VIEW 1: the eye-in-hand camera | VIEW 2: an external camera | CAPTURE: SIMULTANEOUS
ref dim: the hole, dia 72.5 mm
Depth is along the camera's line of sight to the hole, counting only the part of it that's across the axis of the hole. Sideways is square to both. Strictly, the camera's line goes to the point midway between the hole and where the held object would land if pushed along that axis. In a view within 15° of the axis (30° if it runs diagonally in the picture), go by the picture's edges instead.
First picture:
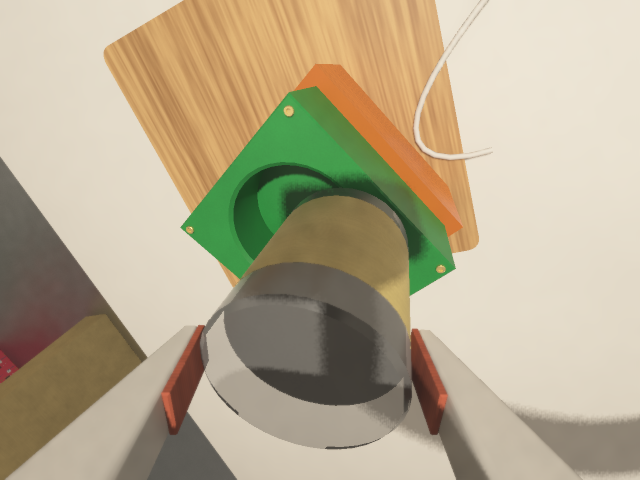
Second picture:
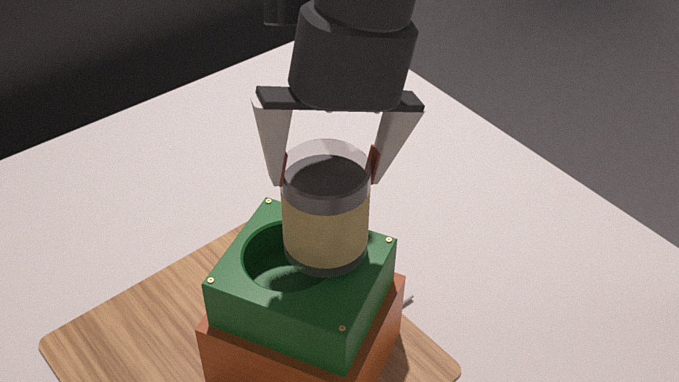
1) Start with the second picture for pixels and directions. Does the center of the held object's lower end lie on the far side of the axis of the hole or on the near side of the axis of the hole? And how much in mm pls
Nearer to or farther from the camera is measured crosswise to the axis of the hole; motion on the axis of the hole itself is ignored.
far side, 4.4 mm
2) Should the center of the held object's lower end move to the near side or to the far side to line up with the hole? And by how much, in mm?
near side, 4.4 mm
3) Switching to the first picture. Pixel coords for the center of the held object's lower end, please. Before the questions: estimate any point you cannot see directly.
[344, 245]
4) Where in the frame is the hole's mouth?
[293, 230]
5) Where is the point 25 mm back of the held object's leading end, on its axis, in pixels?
[336, 271]
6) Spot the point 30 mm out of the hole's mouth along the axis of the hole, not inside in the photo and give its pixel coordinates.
[273, 260]
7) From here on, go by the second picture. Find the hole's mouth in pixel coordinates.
[288, 254]
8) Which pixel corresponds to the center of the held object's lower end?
[325, 247]
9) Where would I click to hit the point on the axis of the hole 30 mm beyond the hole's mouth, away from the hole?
[287, 227]
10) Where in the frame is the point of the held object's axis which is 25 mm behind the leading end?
[325, 225]
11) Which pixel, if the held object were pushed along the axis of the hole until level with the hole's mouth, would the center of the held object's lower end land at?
[325, 248]
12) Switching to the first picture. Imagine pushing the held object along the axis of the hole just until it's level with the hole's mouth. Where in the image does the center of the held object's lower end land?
[345, 243]
